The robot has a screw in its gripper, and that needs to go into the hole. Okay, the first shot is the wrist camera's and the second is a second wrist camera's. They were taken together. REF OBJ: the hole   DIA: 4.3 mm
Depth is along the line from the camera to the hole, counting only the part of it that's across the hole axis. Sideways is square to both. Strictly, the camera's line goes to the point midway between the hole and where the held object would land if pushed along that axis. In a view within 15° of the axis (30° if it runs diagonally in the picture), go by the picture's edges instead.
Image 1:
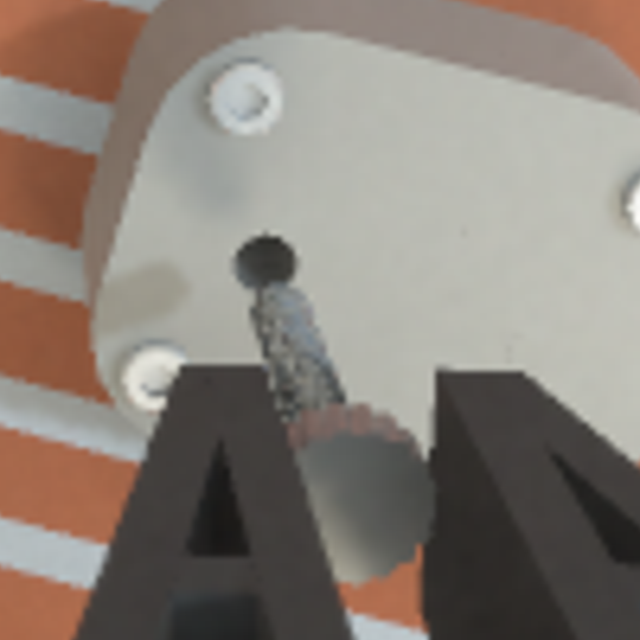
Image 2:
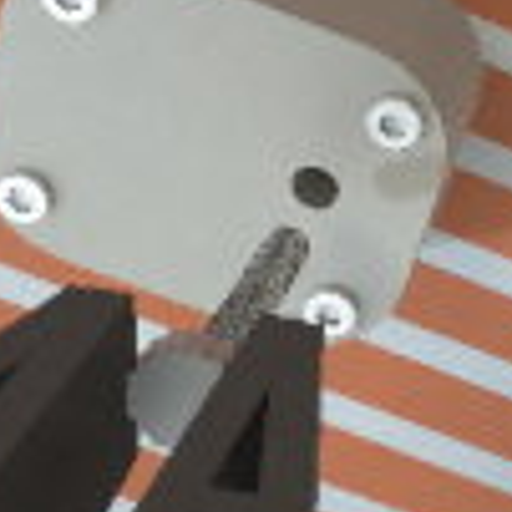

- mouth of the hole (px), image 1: (265, 264)
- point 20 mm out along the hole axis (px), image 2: (256, 292)
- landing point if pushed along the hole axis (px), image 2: (316, 195)
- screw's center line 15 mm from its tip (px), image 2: (236, 326)
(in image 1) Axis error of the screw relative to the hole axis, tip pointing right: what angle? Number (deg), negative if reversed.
-1
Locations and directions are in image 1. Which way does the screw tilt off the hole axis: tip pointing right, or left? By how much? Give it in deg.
left, 1°
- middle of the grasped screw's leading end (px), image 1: (280, 310)
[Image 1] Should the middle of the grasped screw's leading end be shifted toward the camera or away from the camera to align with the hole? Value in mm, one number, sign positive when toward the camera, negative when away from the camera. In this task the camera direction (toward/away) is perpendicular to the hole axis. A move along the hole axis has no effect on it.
-0.7
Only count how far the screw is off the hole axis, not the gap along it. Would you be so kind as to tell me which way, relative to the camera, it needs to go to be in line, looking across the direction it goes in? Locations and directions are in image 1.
Away from the camera
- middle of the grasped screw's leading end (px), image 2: (288, 244)
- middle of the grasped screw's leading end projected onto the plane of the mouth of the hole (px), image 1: (264, 254)
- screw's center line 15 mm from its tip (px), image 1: (315, 409)
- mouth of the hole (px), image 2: (315, 187)
